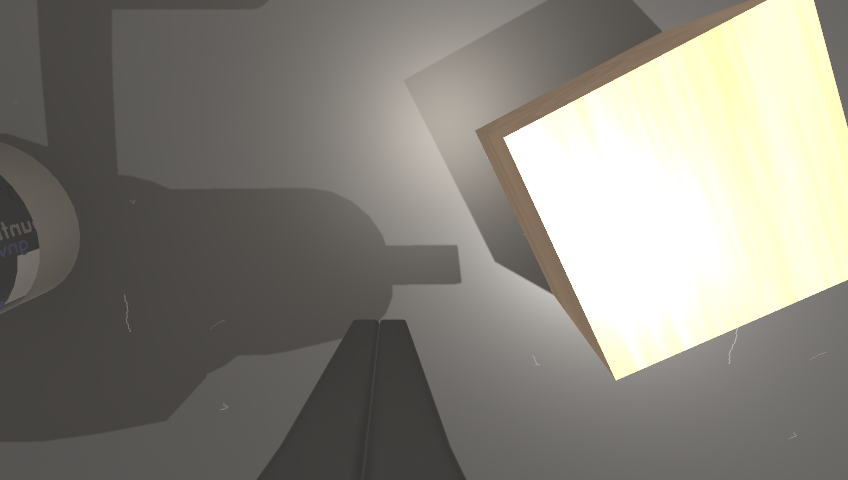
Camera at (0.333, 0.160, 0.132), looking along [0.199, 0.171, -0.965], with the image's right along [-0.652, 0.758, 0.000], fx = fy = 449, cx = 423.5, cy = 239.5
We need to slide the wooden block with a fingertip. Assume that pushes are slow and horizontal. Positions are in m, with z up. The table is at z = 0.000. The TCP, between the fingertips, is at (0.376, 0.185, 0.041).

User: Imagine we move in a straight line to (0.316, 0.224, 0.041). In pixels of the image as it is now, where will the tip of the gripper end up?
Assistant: (700, 261)

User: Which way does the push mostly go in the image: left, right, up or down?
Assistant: right

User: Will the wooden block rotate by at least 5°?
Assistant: Yes
